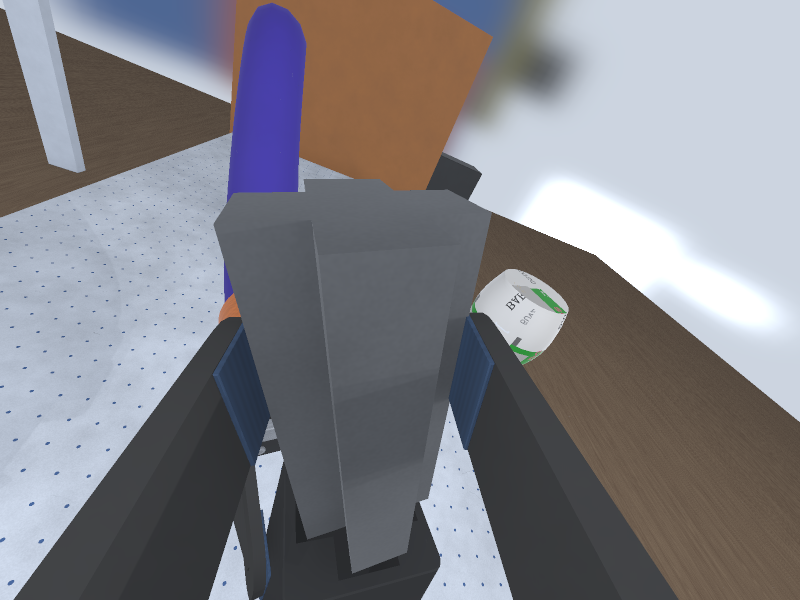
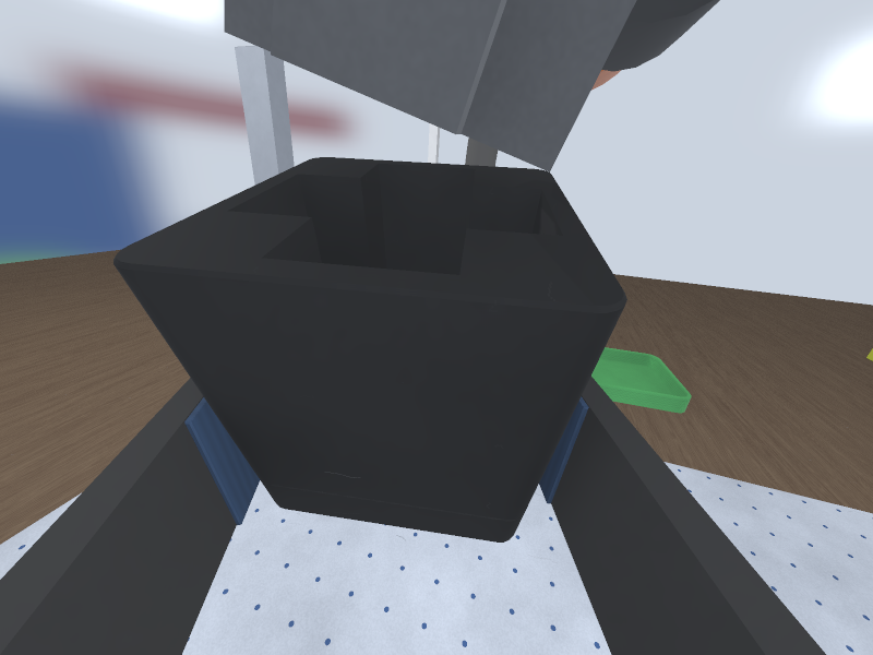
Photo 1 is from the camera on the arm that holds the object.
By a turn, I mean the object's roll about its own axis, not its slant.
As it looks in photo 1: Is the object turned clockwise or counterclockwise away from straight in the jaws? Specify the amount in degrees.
Counterclockwise, 12°
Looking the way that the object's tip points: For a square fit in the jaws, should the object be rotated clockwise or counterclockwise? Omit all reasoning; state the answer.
Clockwise
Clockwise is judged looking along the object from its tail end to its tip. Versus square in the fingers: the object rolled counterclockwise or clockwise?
Counterclockwise
